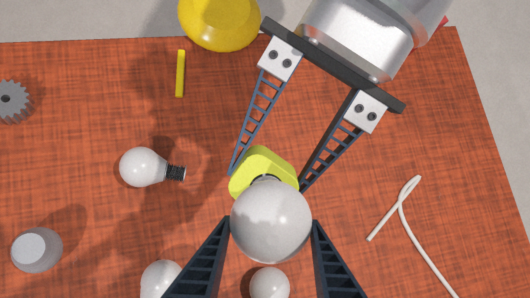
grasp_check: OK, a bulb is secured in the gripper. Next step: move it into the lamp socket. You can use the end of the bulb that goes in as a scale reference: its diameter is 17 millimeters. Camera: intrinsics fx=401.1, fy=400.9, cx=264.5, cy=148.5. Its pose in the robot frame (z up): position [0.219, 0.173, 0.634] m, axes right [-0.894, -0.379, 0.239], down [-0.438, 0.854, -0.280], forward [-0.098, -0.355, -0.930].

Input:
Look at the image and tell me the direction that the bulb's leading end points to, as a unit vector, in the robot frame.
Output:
[0.04, -0.53, -0.85]
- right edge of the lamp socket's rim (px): (284, 190)
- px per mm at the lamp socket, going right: 2.0
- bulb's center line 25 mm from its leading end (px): (269, 209)

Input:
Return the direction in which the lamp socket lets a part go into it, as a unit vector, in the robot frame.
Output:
[0.00, -0.55, -0.84]
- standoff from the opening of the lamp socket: 0.5 mm
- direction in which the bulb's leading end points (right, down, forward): [-0.03, -0.24, 0.97]

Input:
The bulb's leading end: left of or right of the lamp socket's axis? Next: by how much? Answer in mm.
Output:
0.3 mm right

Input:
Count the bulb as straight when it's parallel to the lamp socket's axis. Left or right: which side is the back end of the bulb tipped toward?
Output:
Right
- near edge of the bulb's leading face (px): (267, 176)
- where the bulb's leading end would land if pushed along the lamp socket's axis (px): (267, 190)
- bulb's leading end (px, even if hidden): (267, 190)

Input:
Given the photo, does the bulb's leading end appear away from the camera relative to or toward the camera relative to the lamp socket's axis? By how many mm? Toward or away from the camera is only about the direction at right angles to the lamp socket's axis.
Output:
0.0 mm

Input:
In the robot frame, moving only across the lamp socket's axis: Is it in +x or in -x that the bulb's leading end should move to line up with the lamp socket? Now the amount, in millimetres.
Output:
0.2 mm +x
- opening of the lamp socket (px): (266, 190)
